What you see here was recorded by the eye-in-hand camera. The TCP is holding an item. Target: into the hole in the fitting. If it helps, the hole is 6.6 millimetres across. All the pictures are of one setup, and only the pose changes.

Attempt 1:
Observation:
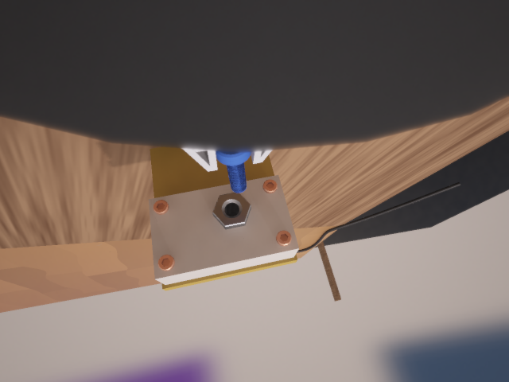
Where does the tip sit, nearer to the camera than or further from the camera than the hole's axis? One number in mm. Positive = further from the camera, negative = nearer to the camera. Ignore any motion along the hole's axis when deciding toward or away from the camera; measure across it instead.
-1

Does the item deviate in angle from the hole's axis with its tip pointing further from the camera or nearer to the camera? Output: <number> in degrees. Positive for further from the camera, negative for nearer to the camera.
-7.6

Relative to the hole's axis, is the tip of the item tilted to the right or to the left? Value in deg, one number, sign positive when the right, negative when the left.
2.6

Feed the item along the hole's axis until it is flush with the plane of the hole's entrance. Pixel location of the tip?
(240, 209)

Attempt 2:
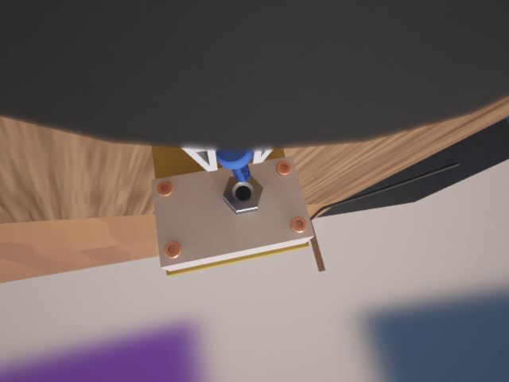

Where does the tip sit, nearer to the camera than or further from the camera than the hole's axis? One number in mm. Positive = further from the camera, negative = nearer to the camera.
3

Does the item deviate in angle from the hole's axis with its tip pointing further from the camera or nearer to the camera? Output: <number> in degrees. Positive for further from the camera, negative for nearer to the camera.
2.8

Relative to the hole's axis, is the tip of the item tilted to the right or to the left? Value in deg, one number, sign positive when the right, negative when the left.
8.7

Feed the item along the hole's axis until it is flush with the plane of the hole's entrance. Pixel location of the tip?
(242, 185)

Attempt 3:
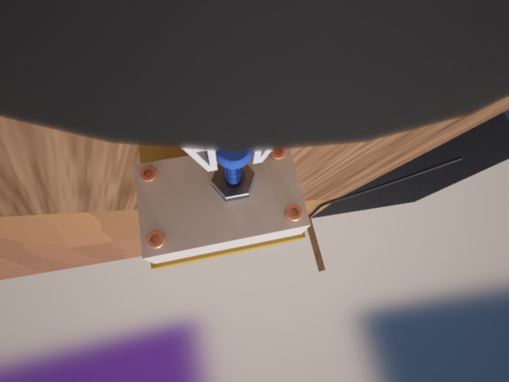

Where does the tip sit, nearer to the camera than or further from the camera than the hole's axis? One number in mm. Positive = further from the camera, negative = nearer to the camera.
0

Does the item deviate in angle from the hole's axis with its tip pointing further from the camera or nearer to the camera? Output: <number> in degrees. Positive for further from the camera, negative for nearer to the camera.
0.0

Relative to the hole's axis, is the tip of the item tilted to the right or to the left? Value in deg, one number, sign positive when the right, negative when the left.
0.0

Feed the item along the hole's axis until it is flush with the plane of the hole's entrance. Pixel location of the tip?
(233, 177)

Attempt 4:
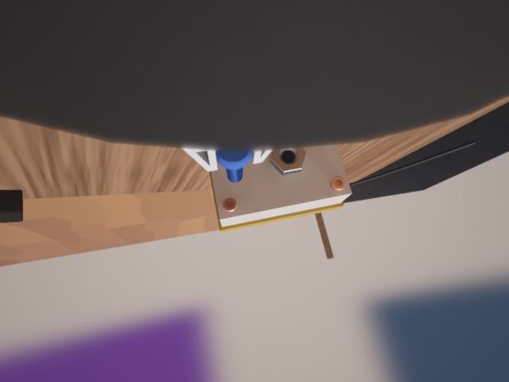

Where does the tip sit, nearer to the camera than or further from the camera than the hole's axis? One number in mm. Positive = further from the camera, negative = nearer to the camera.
-22

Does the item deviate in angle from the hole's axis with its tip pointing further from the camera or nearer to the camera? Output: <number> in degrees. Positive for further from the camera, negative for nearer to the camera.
0.0

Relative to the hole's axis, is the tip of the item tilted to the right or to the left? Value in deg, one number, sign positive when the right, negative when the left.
0.0

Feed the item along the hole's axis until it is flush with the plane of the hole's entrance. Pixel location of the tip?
(236, 192)

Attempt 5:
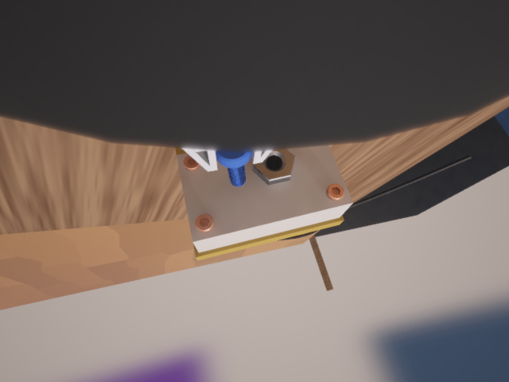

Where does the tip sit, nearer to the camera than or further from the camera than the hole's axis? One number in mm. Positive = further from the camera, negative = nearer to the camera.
-10

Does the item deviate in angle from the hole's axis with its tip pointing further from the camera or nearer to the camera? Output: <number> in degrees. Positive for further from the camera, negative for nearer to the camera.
1.2

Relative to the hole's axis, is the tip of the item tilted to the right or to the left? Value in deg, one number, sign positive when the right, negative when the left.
3.3

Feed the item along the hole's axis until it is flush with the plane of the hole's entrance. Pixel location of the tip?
(238, 180)
